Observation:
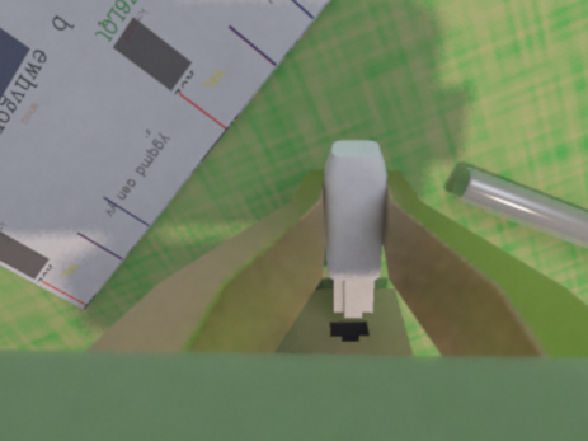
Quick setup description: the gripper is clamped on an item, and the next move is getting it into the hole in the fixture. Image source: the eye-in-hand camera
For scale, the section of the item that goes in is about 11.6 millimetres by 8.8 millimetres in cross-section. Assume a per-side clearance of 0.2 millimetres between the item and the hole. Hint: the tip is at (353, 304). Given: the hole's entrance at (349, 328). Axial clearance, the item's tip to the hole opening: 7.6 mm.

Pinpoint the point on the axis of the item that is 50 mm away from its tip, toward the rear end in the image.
(355, 163)
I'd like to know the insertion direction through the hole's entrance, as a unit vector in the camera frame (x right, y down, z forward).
[-0.03, 0.90, 0.43]
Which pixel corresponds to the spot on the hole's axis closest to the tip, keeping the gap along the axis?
(350, 309)
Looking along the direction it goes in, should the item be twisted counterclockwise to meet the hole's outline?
Yes.
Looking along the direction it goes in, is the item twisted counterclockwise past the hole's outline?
No.
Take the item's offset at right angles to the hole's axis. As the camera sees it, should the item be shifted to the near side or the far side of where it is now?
the near side
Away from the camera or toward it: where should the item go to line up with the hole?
Toward it
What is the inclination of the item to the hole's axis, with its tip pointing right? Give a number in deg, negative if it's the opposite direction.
2
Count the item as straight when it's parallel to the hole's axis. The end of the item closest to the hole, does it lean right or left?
It leans right.
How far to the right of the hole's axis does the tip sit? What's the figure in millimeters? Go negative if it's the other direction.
0.8
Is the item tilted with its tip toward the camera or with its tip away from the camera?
It's tilted 8° with its tip away from the camera.
